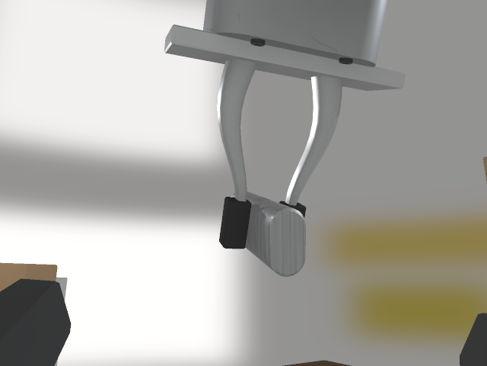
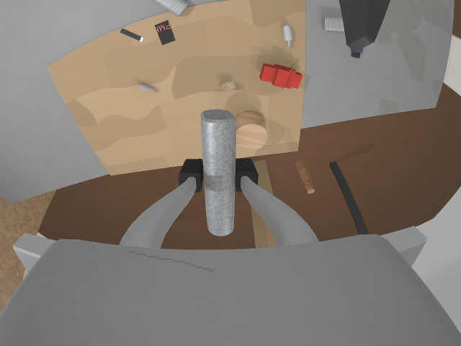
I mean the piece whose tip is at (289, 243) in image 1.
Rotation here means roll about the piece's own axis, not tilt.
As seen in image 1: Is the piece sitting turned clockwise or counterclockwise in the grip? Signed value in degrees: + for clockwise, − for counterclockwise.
-7

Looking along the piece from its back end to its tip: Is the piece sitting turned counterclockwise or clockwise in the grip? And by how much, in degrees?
clockwise, 7°

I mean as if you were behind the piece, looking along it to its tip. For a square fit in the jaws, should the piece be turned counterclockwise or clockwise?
counterclockwise

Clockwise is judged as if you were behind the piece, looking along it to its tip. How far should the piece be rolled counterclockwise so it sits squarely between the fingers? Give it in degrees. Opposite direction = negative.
7
